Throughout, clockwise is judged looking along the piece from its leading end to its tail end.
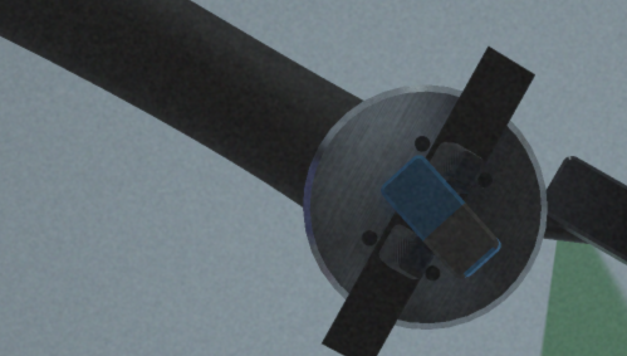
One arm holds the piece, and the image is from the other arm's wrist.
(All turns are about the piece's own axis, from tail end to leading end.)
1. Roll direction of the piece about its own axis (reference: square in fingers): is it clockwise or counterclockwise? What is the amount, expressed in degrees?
clockwise, 19°
